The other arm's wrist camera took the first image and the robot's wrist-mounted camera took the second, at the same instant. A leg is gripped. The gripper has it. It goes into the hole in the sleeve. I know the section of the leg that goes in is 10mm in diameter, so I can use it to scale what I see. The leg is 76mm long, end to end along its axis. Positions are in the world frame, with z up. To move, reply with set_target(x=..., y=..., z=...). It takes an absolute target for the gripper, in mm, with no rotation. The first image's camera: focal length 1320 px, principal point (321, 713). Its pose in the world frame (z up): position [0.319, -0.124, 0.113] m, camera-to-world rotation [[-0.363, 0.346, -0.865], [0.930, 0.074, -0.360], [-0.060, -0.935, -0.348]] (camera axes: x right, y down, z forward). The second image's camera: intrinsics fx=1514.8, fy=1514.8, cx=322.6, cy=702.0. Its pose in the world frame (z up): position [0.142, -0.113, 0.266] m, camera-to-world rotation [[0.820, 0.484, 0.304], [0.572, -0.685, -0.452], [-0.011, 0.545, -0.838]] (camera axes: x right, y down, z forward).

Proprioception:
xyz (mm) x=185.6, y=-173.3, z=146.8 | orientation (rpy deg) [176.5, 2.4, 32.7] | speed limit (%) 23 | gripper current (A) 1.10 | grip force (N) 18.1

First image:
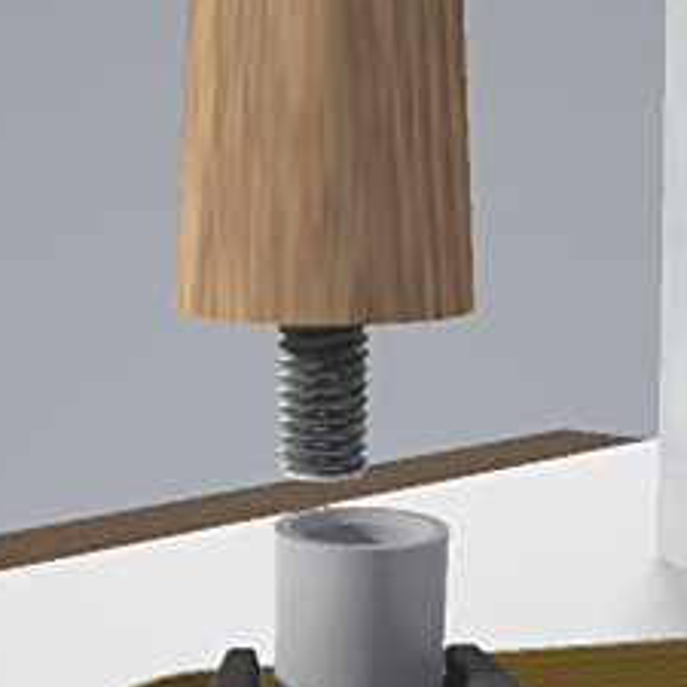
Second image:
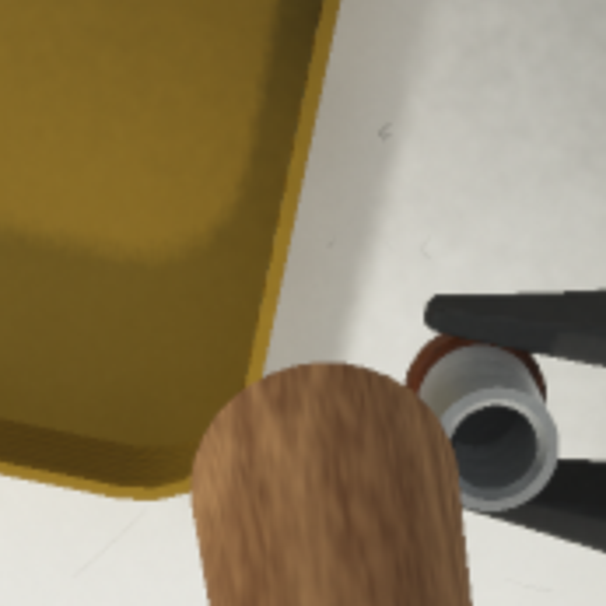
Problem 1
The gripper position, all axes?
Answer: x=185.6, y=-173.3, z=146.8

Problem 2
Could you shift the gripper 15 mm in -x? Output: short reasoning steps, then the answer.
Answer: Now at x=185.6, y=-173.3, z=146.8
Move by x=-15.0, y=0.0, z=0.0
x: 185.6 - 15.0 = 170.6
y: -173.3 + 0.0 = -173.3
z: 146.8 + 0.0 = 146.8
=> set_target(x=170.6, y=-173.3, z=146.8)

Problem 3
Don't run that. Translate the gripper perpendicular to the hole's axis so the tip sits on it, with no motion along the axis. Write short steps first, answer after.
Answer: Now at x=185.6, y=-173.3, z=146.8
Move by x=19.5, y=11.4, z=-0.9
x: 185.6 + 19.5 = 205.1
y: -173.3 + 11.4 = -161.9
z: 146.8 - 0.9 = 145.9
=> set_target(x=205.1, y=-161.9, z=145.9)
